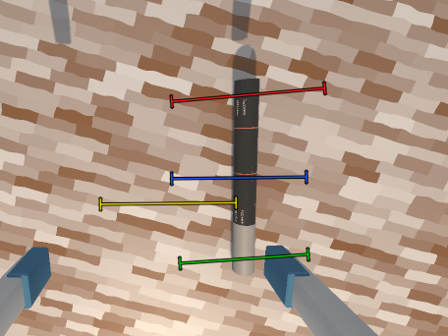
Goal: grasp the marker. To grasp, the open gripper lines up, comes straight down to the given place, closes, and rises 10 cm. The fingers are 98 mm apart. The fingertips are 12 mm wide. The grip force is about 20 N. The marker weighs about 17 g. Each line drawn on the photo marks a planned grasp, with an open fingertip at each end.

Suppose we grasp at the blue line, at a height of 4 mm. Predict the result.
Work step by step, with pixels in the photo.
Open fingertips: [171, 178] and [306, 177]
Way in: clear.
The fingers overlap it by 12 mm from their tips.
Width at the pads: 16 mm
Once gripped, the pads press on it head-on.
Weight: about 17 g
Center of mass: [244, 182], 2 mm horizontally from the middle of where it's gripped
The pads can hold that.
Answer: It's held firmly, and lifts cleanly.
